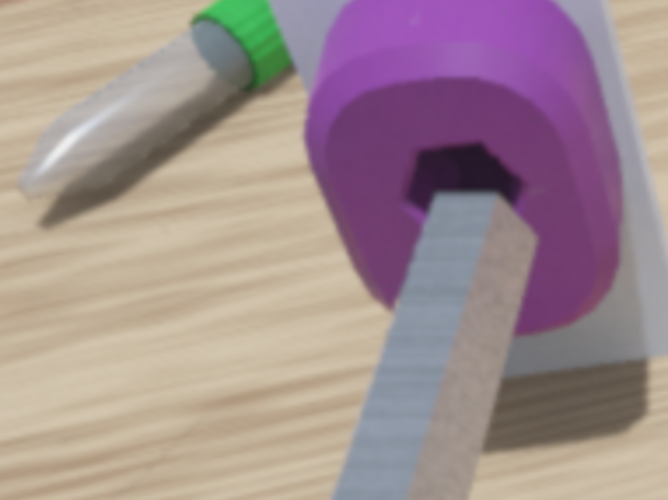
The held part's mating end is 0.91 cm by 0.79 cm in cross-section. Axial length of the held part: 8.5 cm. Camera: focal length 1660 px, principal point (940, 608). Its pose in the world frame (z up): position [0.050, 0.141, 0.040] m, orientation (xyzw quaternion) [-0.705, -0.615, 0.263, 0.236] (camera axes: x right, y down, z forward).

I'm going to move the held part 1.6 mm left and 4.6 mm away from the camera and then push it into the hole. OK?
No. Swing the held part's tail end 6 deg right and 2 deg towards the camera, pivoting on its tip. Turn it 5 deg counterclockwise, as seen from its tail end. Then make that move, and push it straight in.
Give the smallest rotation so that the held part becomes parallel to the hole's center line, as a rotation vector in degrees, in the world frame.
[0, 0, 6]
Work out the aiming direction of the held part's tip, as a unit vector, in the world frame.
[-0.99, 0.11, 0.00]
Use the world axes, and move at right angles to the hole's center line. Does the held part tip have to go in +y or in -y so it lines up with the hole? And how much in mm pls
3.2 mm -y
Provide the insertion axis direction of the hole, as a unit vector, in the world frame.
[-1.00, 0.00, 0.00]
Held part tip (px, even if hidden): (479, 233)
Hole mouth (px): (463, 194)
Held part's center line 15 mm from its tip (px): (440, 361)
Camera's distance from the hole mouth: 14.6 cm
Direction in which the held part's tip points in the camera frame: [0.00, -0.75, 0.66]
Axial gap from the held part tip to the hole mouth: 11.1 mm
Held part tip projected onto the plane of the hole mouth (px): (490, 151)
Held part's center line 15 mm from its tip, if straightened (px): (462, 359)
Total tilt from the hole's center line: 6 deg
